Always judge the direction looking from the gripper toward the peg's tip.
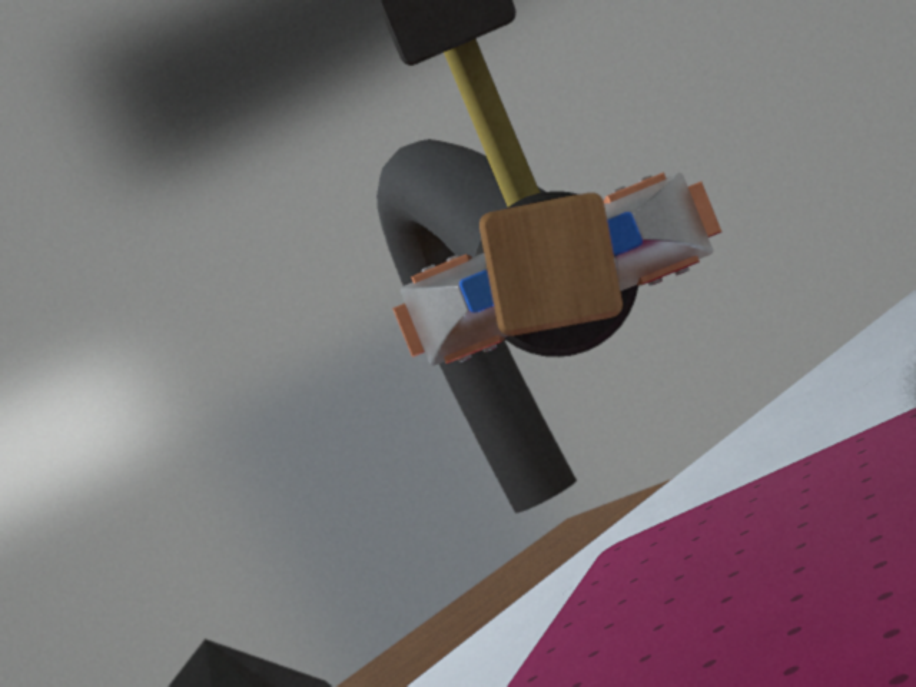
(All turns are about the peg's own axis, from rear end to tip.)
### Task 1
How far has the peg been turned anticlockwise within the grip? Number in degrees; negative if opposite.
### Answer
11.4
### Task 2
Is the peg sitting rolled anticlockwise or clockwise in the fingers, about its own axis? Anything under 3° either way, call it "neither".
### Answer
Anticlockwise
